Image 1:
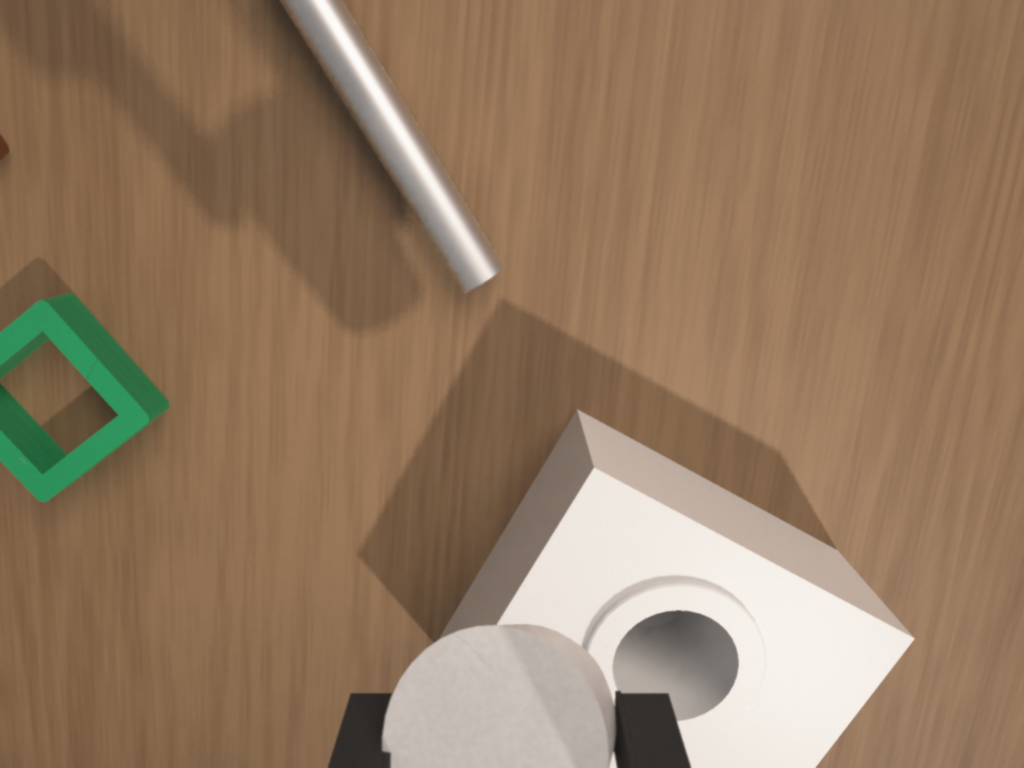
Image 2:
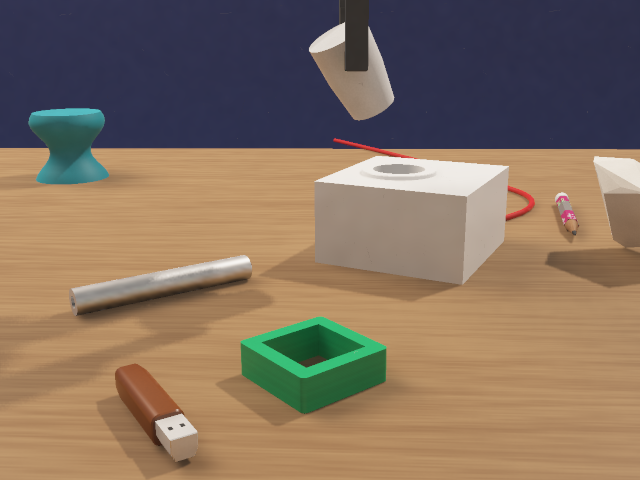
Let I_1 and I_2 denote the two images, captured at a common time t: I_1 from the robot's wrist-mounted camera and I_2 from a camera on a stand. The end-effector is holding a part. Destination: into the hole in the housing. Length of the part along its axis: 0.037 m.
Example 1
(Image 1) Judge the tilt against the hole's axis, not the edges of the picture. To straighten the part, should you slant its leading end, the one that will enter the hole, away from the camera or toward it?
toward
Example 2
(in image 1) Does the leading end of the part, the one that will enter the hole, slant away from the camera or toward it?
away
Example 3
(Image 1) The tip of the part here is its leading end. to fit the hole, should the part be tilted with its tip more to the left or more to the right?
left
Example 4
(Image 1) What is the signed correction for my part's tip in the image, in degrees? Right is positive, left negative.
-6.5°
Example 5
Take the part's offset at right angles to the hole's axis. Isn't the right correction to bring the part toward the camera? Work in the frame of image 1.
No
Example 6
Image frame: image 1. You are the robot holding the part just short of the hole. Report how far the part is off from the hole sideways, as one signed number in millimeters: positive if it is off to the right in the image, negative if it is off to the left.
-24.7 mm
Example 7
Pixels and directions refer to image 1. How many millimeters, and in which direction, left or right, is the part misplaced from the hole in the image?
24.7 mm, left
